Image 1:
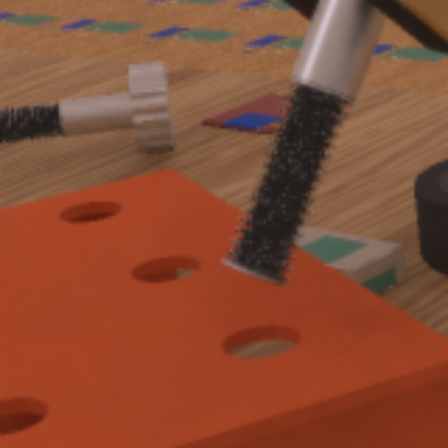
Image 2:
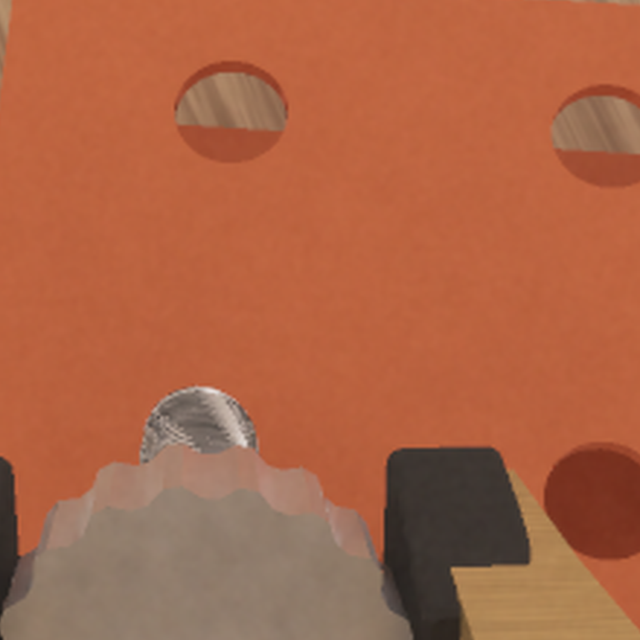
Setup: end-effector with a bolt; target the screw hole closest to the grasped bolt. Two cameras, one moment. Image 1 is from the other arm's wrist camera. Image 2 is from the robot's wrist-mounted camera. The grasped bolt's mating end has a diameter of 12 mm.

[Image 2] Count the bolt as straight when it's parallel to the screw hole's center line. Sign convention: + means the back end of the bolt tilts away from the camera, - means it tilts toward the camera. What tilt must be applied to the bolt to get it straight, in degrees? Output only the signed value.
+32
